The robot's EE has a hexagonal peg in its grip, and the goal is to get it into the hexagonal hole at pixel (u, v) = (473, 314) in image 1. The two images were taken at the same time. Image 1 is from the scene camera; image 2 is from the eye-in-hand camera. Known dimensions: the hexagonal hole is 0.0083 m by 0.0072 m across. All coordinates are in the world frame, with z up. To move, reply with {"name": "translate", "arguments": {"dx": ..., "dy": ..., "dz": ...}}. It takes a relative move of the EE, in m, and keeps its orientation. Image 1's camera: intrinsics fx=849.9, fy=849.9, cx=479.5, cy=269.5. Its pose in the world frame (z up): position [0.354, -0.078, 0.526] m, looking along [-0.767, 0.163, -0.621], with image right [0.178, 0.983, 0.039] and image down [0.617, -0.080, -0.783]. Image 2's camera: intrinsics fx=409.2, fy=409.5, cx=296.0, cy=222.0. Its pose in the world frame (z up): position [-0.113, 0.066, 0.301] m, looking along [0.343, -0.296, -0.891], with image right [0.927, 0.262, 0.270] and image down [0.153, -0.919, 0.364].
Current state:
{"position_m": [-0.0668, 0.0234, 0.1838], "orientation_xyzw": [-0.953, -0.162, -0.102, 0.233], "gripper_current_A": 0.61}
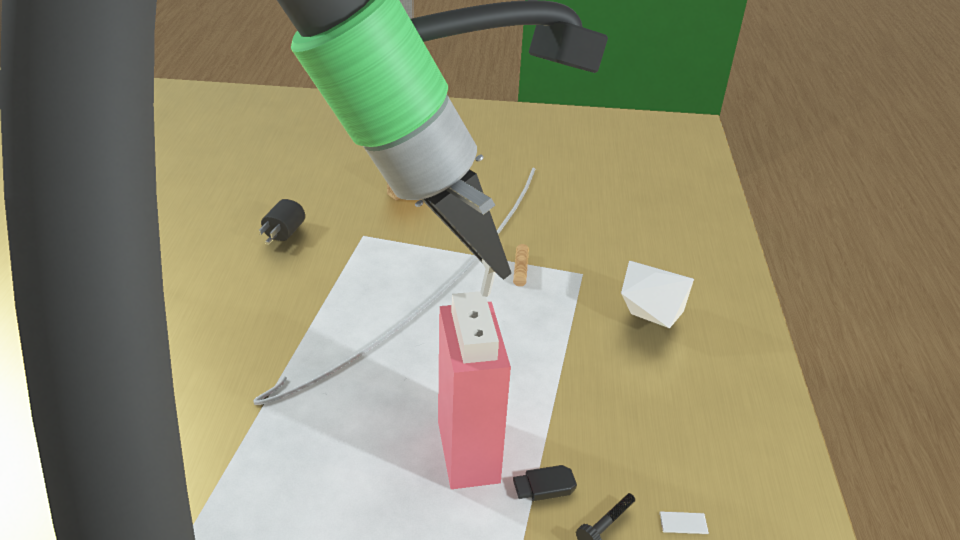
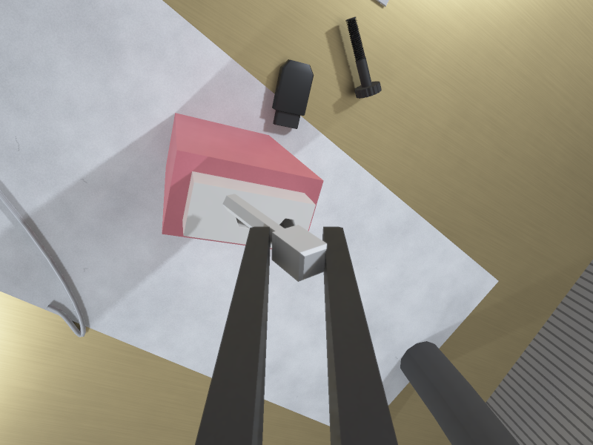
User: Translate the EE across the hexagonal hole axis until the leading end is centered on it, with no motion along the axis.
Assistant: {"name": "translate", "arguments": {"dx": 0.0098, "dy": -0.0096, "dz": 0.0000}}

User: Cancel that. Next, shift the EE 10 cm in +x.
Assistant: {"name": "translate", "arguments": {"dx": 0.1000, "dy": 0.0000, "dz": 0.0000}}
